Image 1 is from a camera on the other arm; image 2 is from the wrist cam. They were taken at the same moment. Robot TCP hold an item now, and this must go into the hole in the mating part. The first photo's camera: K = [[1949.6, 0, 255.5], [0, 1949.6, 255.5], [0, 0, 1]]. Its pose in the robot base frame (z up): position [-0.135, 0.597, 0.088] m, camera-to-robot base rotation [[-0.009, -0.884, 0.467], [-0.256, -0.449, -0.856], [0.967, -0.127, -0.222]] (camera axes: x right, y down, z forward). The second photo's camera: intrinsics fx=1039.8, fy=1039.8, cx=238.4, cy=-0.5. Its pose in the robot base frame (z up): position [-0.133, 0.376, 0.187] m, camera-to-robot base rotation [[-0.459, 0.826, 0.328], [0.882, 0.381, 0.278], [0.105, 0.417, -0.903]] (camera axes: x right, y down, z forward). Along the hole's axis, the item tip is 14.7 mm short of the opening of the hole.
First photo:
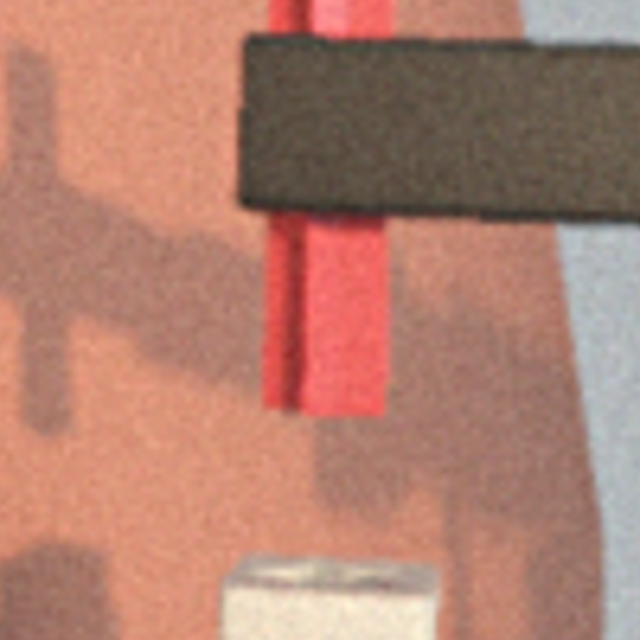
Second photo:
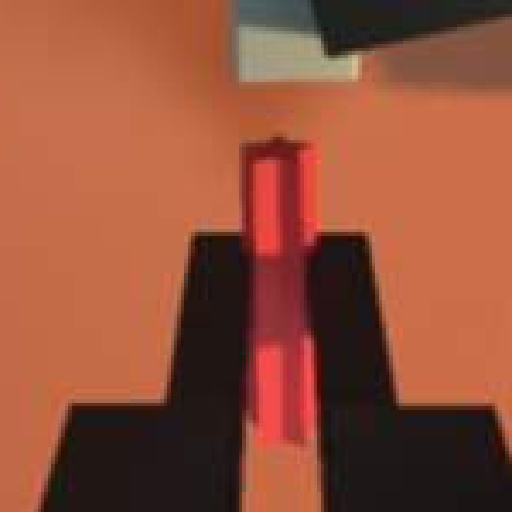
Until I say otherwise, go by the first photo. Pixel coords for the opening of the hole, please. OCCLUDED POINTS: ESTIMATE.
(332, 575)
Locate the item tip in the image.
(329, 411)
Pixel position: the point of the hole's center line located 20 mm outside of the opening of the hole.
(339, 356)
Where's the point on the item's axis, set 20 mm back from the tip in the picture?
(333, 194)
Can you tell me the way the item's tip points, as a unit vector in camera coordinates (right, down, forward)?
[-0.02, 1.00, 0.02]
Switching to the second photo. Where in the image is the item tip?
(277, 148)
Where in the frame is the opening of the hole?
(292, 59)
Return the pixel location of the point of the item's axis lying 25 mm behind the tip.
(280, 291)
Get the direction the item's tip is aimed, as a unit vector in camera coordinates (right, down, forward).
[-0.02, -0.96, -0.28]
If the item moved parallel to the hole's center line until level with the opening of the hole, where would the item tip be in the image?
(276, 57)
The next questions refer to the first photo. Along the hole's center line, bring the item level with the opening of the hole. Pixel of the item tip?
(324, 570)
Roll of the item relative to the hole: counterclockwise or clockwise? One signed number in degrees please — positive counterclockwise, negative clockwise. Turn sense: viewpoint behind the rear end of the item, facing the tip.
2.4
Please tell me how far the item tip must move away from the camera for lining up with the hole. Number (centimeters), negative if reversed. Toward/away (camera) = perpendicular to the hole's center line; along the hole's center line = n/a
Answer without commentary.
-0.23
